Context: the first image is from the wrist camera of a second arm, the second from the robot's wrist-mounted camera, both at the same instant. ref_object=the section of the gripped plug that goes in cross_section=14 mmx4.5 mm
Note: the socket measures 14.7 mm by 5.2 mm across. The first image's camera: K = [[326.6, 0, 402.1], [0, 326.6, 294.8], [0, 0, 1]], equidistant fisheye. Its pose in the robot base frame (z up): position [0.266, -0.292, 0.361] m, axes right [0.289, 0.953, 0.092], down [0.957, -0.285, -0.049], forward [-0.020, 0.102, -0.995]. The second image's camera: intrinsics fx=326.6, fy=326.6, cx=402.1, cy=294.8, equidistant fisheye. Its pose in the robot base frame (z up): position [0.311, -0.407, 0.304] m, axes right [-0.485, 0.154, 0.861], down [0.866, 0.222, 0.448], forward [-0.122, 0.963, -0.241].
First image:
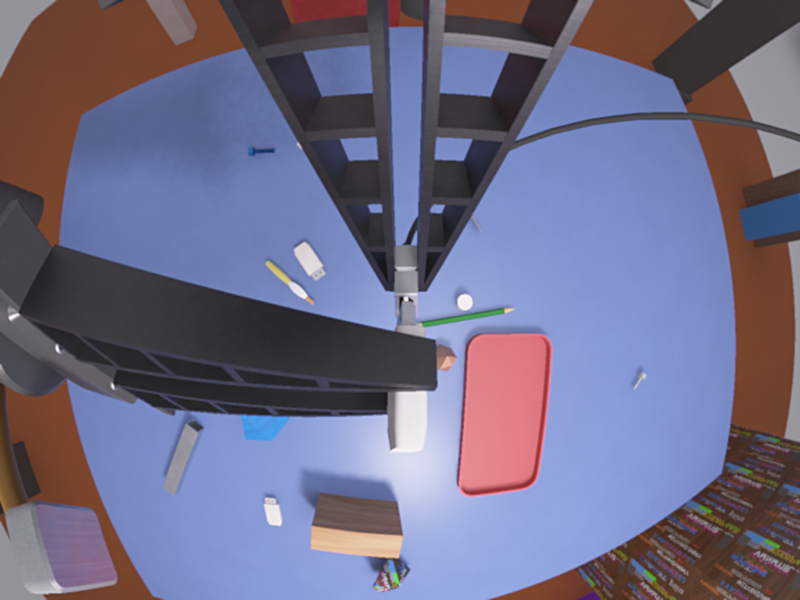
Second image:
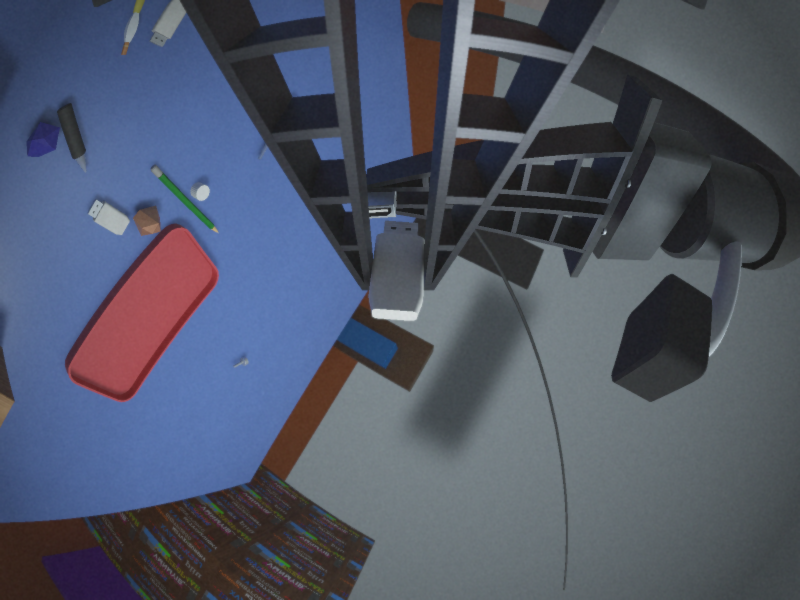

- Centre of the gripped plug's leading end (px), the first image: (406, 311)
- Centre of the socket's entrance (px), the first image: (406, 307)
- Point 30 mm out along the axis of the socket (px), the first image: (405, 386)
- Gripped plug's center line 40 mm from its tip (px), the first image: (405, 439)
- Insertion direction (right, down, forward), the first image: [0.01, -0.84, 0.54]
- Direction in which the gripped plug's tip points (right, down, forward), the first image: [0.01, -0.86, 0.51]
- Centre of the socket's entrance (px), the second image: (375, 212)
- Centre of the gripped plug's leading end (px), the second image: (401, 224)
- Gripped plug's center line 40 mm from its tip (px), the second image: (395, 307)
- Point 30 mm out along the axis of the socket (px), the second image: (370, 266)
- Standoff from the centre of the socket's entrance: 9 mm
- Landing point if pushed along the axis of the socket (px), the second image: (401, 210)
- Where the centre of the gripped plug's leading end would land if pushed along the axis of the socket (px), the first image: (406, 289)

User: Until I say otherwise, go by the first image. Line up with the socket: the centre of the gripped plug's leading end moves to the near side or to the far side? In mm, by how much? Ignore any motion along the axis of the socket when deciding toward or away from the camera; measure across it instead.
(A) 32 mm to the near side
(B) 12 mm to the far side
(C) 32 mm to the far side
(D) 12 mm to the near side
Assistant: B

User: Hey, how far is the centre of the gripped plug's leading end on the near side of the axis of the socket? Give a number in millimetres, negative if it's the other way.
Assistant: 12

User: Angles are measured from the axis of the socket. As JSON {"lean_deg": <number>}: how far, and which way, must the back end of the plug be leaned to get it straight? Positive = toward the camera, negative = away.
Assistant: {"lean_deg": 2}

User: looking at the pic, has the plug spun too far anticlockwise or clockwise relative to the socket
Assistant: clockwise

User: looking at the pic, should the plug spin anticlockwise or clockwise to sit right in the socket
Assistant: anticlockwise
